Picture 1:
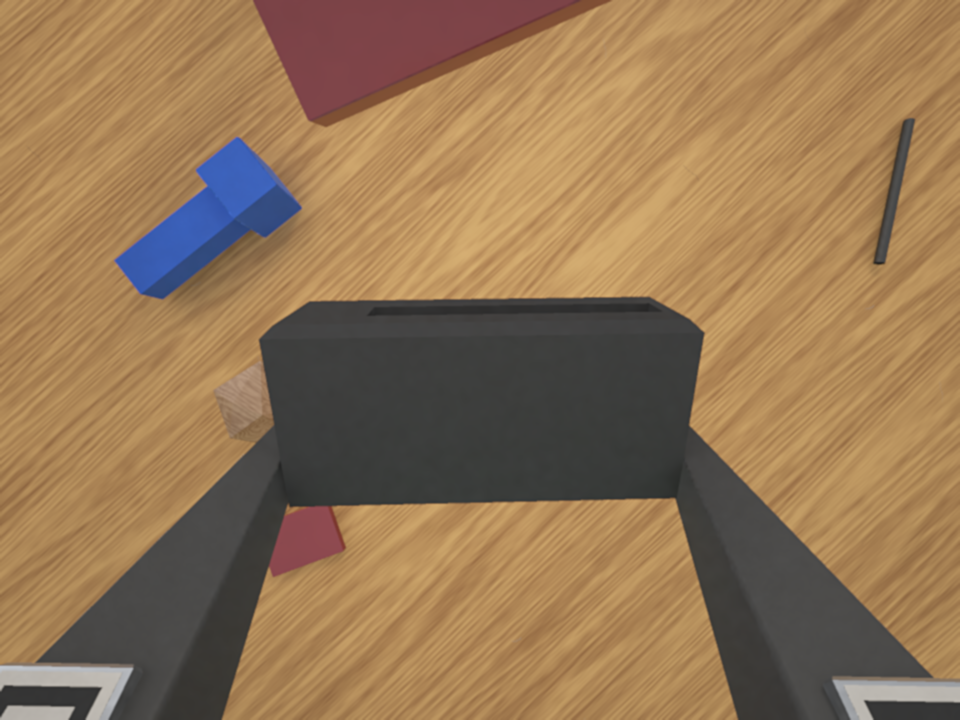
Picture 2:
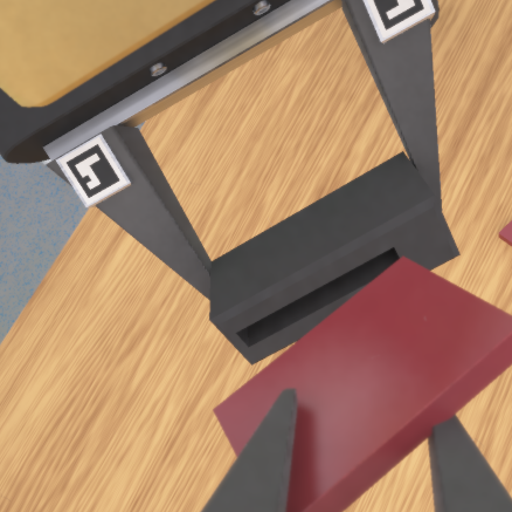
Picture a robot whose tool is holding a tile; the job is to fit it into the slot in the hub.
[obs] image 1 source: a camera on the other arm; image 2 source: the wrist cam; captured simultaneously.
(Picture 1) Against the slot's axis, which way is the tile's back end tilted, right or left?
left
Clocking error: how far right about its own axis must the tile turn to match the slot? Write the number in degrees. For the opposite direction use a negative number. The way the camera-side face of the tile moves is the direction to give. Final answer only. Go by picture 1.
1
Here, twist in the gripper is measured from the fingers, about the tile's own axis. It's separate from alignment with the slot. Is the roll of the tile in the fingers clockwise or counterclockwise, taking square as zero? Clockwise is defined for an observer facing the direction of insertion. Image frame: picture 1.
counterclockwise
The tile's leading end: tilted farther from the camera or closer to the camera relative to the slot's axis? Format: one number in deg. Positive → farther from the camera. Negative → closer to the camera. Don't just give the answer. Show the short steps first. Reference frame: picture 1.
If it were straight, the tile would be seen about 105° from end-on
It's seen about 102° from end-on
Its back end leans 105 - 102 = 3° closer to the camera, so its leading end points farther from the camera
=> 3
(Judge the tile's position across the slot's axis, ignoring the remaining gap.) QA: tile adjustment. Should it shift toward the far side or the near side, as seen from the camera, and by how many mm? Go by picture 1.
Far side, 17.6 mm
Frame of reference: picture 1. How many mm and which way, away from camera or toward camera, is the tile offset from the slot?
17.6 mm toward the camera.
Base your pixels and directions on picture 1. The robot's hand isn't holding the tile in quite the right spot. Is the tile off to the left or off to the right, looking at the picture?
It's off to the left.
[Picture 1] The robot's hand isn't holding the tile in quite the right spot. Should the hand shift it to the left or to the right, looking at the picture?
It should shift it to the right.
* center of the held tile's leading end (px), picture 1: [509, 39]
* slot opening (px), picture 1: [514, 309]
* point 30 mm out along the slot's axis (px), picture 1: [517, 137]
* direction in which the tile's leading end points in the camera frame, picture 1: [0.35, 0.87, 0.34]
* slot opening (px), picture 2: [318, 299]
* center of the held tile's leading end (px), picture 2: [317, 340]
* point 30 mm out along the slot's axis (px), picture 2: [334, 364]
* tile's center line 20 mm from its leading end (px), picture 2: [359, 382]
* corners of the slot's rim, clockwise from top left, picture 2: [235, 333], [393, 246], [403, 264], [248, 347]
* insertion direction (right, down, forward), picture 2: [-0.18, -0.63, 0.76]
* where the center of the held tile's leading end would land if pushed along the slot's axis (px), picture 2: [298, 252]
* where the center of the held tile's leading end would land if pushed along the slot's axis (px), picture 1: [505, 335]
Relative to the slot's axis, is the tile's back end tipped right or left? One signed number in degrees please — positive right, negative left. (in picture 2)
19
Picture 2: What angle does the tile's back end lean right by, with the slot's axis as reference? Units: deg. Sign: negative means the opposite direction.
19
